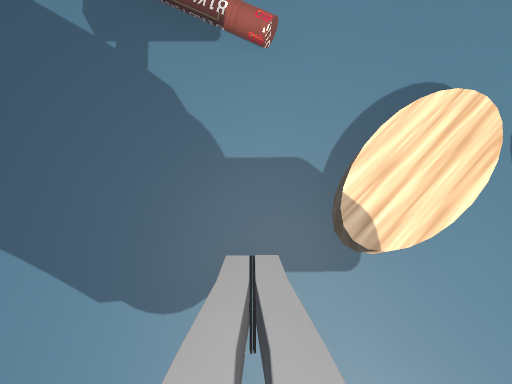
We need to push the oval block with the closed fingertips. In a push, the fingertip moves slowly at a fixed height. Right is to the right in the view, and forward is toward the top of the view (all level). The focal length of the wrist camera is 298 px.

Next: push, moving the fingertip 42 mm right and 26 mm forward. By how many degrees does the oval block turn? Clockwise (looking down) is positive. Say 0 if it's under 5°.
0

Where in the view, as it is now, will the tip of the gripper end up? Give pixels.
[349, 211]

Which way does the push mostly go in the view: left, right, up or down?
right

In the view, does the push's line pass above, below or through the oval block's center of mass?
Through it

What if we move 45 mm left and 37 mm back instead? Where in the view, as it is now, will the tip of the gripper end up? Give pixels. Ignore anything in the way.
[131, 376]
